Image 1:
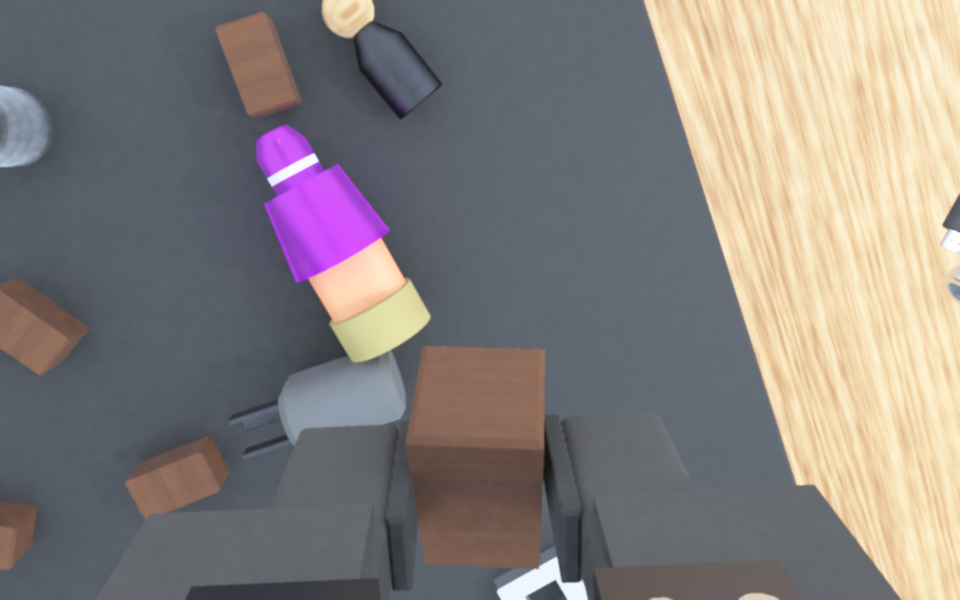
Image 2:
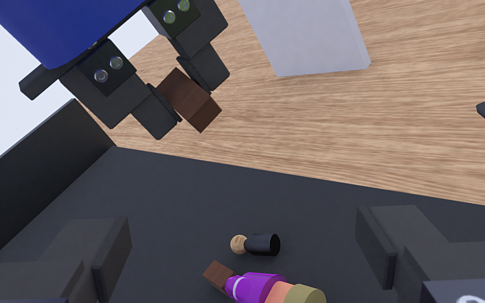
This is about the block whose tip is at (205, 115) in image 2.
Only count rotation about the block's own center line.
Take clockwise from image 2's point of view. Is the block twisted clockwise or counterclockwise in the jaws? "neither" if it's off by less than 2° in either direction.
Counterclockwise

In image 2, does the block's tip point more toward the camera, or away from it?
Toward
